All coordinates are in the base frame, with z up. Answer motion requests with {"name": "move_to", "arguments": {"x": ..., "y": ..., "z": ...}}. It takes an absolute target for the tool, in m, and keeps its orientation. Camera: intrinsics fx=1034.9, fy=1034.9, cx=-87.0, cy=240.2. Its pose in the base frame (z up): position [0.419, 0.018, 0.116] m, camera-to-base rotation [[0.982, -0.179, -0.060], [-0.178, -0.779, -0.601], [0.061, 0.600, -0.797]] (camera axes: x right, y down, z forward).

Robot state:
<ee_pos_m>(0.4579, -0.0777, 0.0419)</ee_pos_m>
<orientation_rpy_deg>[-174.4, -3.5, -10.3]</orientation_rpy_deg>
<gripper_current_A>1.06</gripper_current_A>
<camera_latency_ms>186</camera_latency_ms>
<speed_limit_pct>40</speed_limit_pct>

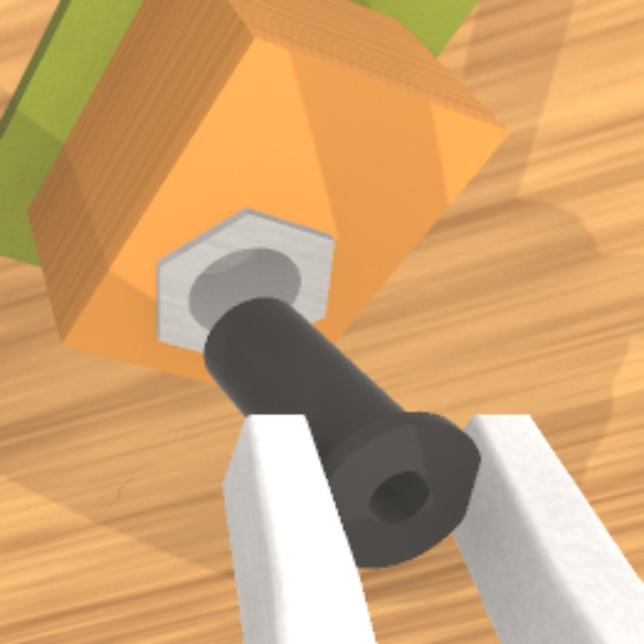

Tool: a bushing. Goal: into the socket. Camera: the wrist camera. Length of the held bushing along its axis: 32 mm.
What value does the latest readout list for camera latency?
186 ms
